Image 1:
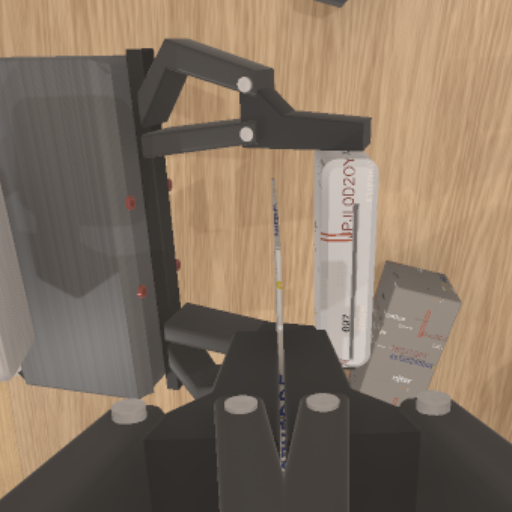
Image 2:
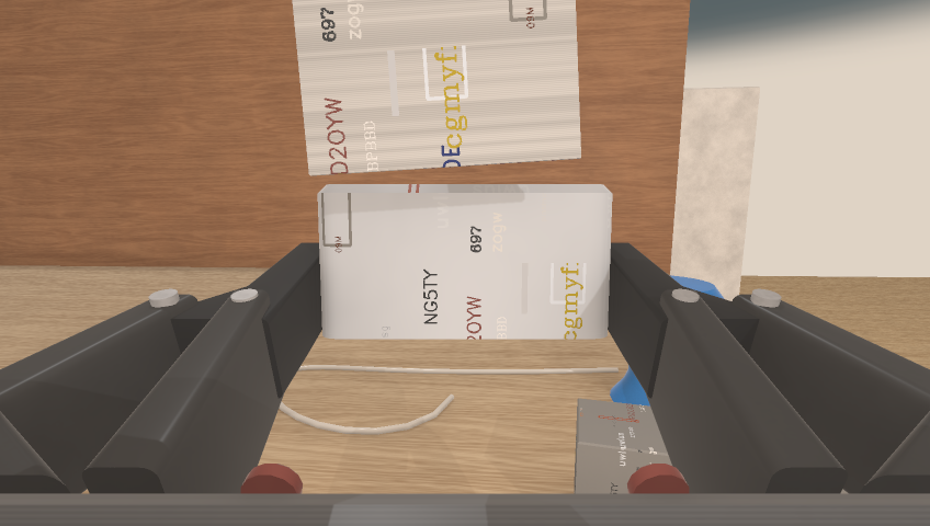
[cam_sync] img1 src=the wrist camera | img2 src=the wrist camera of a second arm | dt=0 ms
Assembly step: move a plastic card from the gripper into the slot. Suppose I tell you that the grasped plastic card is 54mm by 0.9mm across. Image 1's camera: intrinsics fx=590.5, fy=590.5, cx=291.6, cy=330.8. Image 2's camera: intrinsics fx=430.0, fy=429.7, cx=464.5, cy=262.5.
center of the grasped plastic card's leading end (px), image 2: [445, 167]
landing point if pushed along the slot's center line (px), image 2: [445, 177]
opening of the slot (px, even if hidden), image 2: [483, 186]
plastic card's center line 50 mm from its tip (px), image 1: [278, 323]
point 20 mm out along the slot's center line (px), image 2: [483, 106]
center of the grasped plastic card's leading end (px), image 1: [275, 265]
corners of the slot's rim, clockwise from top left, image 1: [354, 208], [358, 207], [353, 357], [349, 357]
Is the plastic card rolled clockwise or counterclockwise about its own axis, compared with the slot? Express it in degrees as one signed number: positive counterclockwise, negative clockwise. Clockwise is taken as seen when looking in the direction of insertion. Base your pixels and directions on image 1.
0
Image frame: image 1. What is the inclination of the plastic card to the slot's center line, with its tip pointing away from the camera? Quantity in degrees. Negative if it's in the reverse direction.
3
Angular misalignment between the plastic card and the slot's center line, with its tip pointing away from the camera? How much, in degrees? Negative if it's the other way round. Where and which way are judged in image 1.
3
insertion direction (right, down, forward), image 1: [-0.03, -0.43, 0.90]
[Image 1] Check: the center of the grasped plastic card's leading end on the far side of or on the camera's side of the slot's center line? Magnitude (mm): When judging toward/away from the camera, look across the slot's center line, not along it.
camera's side, 13.1 mm
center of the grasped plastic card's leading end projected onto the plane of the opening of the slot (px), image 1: [275, 263]
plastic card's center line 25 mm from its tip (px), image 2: [436, 36]
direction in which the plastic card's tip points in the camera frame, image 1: [-0.04, -0.38, 0.93]
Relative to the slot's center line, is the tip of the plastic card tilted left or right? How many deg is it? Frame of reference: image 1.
left, 1 degree
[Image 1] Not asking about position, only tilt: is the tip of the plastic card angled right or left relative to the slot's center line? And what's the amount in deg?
left, 1 degree
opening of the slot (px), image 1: [353, 286]
